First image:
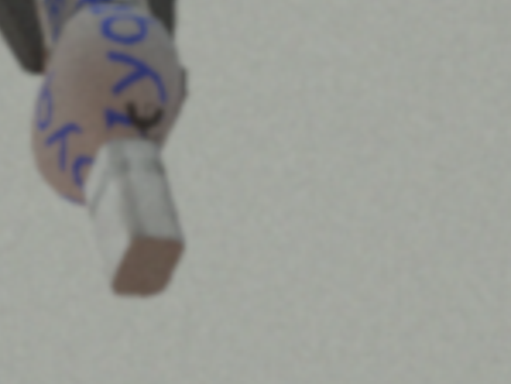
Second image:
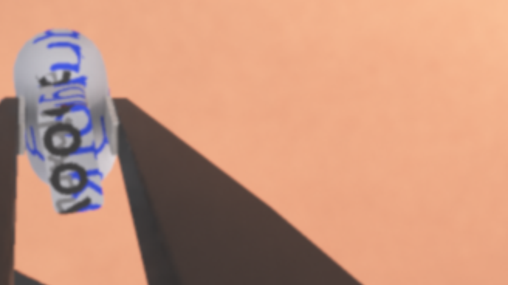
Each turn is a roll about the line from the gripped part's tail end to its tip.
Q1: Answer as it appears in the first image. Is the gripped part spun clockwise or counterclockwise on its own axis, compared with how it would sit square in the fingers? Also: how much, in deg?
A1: Clockwise, 10 degrees
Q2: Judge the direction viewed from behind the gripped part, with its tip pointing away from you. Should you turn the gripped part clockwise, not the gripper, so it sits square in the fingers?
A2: Yes
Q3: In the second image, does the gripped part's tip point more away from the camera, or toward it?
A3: Away
